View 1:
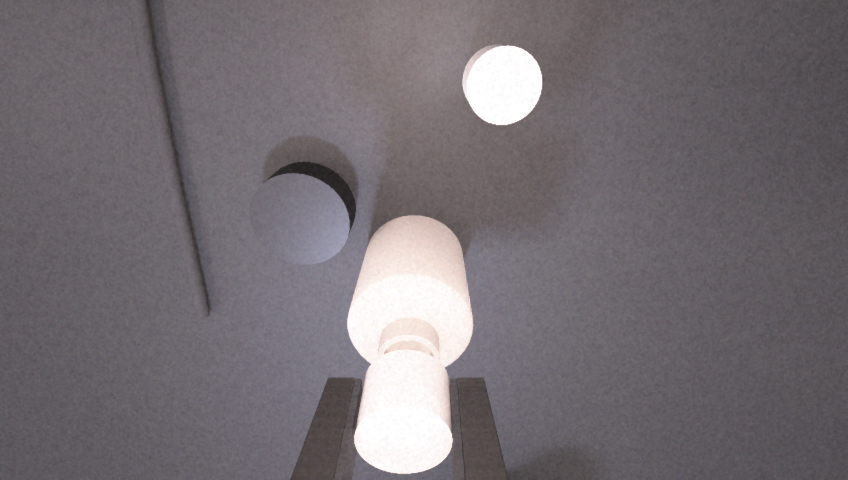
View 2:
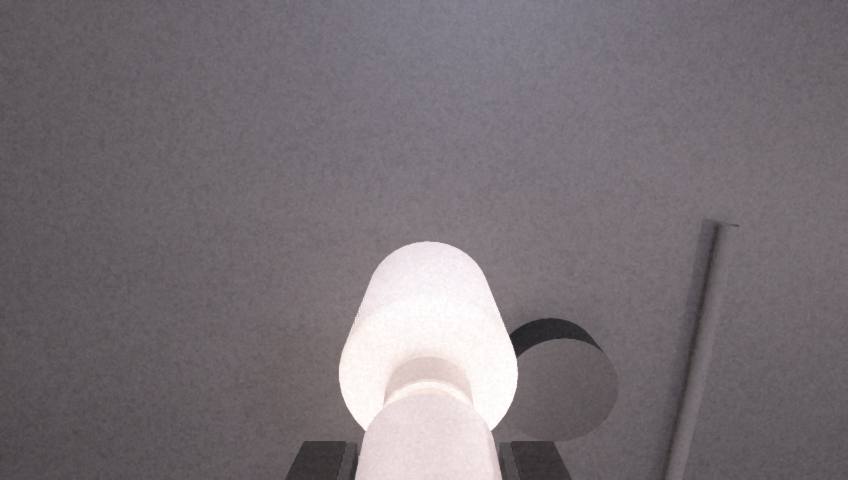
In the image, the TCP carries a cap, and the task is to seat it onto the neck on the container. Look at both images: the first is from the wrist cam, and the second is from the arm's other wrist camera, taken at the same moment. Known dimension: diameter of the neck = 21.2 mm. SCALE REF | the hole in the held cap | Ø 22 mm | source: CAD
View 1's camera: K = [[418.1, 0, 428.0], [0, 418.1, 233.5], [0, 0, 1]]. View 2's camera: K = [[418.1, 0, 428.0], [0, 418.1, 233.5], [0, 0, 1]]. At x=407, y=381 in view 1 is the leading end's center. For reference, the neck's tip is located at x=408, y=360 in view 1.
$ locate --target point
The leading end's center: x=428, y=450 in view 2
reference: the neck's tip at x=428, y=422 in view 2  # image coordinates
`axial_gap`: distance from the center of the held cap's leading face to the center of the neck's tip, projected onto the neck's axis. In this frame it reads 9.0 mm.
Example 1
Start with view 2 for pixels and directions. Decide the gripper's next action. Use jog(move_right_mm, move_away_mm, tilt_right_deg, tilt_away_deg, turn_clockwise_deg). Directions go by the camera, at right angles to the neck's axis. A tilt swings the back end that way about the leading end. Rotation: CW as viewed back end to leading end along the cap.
jog(0.0, 0.4, 0, 0, 0)
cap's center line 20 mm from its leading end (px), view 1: x=403, y=436
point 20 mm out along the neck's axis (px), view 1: x=405, y=408
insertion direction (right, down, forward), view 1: [0.00, -0.43, 0.90]
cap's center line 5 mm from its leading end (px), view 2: x=428, y=470
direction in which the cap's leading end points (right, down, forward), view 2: [0.00, -0.23, 0.97]
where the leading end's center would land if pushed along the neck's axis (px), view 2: x=428, y=420
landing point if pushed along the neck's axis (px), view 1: x=408, y=361
